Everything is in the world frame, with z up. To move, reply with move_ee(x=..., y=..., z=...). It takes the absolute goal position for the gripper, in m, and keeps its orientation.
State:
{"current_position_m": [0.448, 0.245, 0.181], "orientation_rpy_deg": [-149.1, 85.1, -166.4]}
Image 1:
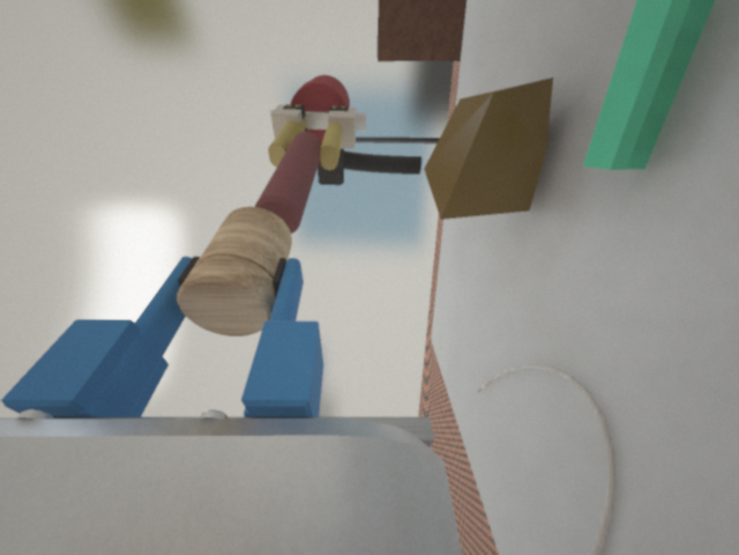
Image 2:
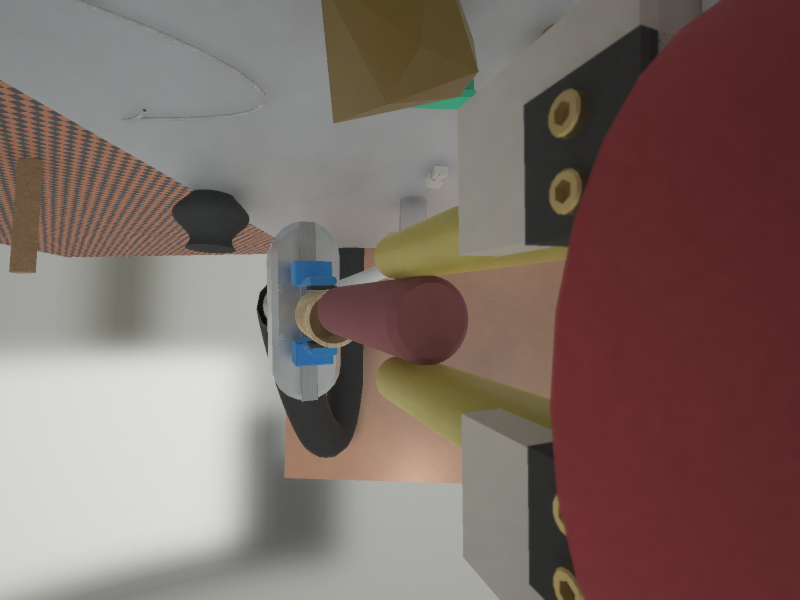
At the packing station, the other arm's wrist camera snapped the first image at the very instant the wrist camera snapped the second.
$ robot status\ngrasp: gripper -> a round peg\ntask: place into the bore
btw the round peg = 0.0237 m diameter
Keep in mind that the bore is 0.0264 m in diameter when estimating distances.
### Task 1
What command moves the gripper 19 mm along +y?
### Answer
move_ee(x=0.448, y=0.264, z=0.181)
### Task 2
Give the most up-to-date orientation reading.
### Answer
[-149.1, 85.1, -166.4]
